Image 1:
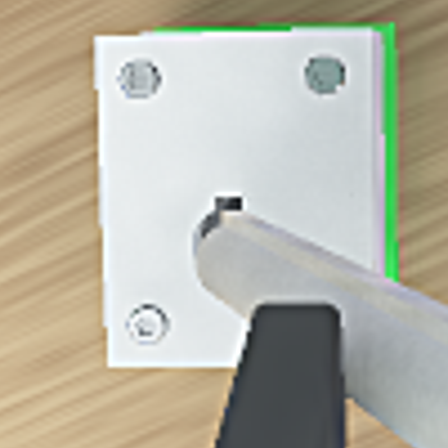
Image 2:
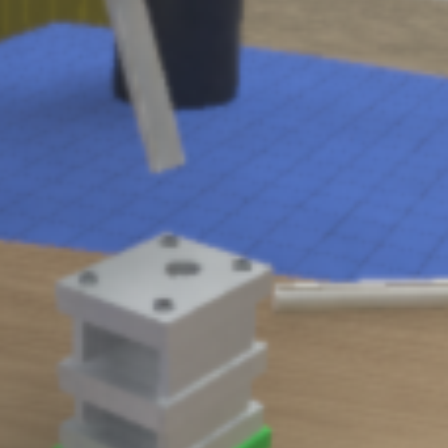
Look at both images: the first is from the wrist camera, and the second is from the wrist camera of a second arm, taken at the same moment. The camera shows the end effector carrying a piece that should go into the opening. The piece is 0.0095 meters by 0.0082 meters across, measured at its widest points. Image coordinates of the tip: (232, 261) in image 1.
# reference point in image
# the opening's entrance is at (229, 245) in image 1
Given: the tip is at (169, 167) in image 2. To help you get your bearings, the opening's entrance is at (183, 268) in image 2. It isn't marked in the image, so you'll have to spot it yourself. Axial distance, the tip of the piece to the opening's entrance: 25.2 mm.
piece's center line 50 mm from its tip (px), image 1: (394, 362)
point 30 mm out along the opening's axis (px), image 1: (188, 284)
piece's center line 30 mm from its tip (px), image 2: (136, 44)
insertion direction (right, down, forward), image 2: [-0.04, 0.87, 0.50]
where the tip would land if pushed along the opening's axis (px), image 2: (166, 266)
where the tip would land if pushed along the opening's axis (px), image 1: (260, 231)
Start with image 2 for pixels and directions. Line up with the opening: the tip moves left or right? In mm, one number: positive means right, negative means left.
+4.1
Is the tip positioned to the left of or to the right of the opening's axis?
left
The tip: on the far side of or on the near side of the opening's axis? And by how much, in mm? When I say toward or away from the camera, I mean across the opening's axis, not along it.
far side, 1.1 mm
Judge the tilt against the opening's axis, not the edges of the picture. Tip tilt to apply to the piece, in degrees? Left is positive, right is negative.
+16°
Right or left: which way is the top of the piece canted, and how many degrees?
Left, 16 degrees
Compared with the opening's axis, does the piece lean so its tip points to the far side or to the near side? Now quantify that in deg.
near side, 14°
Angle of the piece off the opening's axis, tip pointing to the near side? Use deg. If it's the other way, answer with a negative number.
+14
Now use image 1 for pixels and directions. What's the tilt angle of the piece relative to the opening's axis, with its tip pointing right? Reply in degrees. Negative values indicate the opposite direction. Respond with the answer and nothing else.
-21
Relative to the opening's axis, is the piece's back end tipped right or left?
right
